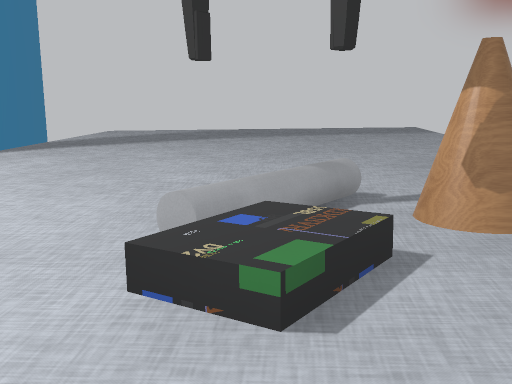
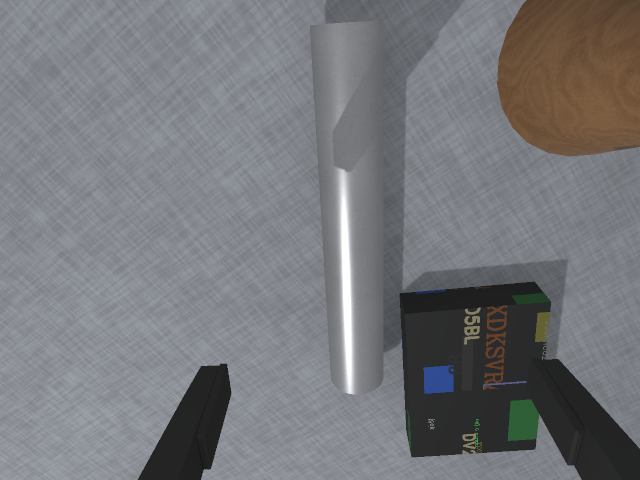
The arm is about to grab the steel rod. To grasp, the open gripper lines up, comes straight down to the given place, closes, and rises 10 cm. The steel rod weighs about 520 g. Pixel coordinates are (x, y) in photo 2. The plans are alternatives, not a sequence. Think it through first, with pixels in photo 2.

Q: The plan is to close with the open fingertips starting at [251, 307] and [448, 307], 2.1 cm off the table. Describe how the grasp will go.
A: Way in: clear.
The fingers overlap it by 0.3 cm from their tips.
They meet a corner or a slope.
That's too steep for friction to hold.
Answer: It slips out of the fingers as they lift.

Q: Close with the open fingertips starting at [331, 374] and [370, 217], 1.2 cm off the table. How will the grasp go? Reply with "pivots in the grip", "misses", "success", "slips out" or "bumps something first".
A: Way in: a finger hits the steel rod at [361, 226].
Answer: bumps something first

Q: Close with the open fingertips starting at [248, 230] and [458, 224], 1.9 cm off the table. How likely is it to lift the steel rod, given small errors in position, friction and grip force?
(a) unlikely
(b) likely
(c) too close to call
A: Way in: clear.
The fingers overlap it by 0.5 cm from their tips.
They meet a corner or a slope.
That's too steep for friction to hold.
Answer: a

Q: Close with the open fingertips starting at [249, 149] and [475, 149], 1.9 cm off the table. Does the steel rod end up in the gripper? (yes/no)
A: Way in: clear.
The fingers overlap it by 0.5 cm from their tips.
They meet a corner or a slope.
That's too steep for friction to hold.
Answer: no

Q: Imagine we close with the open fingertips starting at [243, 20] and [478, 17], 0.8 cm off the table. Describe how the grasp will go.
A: Way in: clear.
The fingers overlap it by 1.6 cm from their tips.
Width at the pads: 2.3 cm
Once gripped, the pads press on it head-on.
Weight: about 520 g
Center of mass: [352, 228], 7.3 cm horizontally from the middle of where it's gripped
That's more twist than the pads can resist.
Answer: It swings in the fingers, since they grip too far from its center of mass.
